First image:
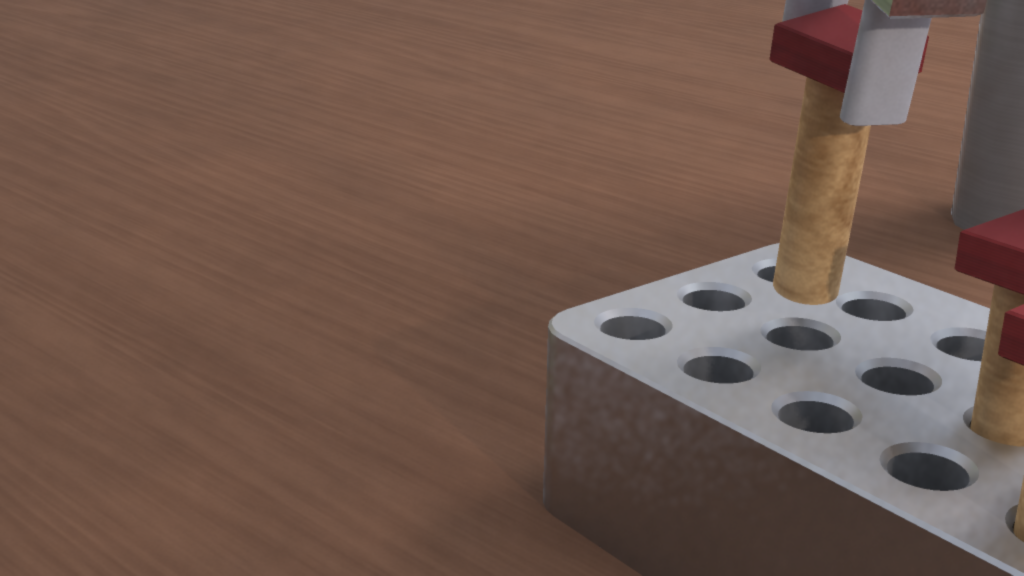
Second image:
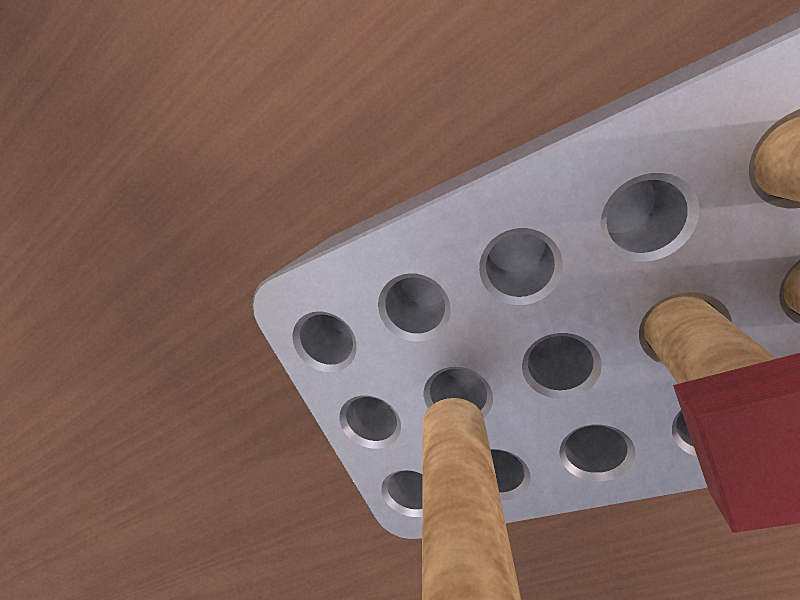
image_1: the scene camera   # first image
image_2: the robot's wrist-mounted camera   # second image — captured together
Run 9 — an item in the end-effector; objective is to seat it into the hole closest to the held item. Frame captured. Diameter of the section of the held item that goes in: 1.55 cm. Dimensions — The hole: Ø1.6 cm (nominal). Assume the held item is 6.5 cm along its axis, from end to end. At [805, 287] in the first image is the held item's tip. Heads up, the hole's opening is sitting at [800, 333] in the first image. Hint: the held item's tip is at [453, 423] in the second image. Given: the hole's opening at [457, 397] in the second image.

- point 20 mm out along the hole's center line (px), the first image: [808, 256]
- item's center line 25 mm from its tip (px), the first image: [822, 194]
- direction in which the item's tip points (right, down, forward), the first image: [-0.04, 0.85, 0.52]
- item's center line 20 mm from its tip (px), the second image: [459, 486]
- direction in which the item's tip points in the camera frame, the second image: [0.05, -0.38, 0.92]
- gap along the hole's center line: 12.0 mm
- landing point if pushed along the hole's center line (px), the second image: [457, 396]
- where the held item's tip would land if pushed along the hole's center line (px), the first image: [800, 333]
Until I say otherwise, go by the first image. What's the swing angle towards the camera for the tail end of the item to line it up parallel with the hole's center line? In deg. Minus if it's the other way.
-8
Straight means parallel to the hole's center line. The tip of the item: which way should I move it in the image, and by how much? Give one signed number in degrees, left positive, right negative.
-3°
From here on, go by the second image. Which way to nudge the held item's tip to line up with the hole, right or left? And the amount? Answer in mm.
0.1 mm right
